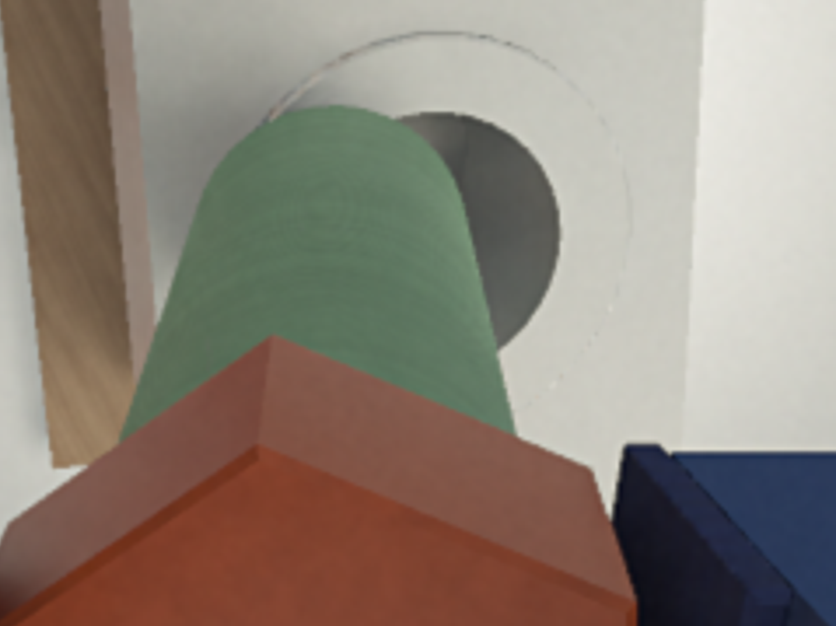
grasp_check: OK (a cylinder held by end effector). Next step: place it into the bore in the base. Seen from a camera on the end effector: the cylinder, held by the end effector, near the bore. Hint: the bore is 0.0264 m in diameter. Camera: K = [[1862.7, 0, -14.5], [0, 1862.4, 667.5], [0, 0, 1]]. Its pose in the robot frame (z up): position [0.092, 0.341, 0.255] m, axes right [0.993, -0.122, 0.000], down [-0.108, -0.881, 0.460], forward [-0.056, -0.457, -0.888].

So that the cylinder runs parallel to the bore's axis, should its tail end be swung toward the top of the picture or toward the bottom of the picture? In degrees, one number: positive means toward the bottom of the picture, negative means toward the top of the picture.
+1

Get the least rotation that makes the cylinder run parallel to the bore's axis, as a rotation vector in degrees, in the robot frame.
[2, 10, 0]

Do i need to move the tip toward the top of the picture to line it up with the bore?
No

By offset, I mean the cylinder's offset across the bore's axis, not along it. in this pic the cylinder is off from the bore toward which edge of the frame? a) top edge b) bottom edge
a

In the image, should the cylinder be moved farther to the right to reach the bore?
Yes

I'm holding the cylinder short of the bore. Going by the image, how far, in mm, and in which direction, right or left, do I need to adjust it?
10.0 mm, right

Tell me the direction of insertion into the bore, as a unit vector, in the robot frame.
[0.00, 0.00, -1.00]

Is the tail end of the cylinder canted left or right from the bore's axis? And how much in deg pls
Left, 10 degrees

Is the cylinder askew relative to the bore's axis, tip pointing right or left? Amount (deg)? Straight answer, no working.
Right, 10 degrees

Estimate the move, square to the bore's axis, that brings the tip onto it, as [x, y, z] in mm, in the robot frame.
[9.7, -2.9, 0.0]

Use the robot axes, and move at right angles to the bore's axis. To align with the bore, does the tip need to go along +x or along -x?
+x

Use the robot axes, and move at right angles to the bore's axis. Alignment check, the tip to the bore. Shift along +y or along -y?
-y

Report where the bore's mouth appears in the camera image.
[423, 251]

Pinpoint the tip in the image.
[327, 244]

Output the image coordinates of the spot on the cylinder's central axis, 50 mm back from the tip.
[318, 412]

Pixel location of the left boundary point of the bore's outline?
[286, 251]

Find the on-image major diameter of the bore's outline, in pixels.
287 px

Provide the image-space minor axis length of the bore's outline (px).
256 px

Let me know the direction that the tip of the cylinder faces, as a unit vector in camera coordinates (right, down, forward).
[0.17, -0.44, 0.88]

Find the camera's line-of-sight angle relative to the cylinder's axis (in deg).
13 degrees

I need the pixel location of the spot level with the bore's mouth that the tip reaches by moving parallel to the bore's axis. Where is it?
[320, 234]

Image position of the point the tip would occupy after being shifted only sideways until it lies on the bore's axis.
[431, 261]
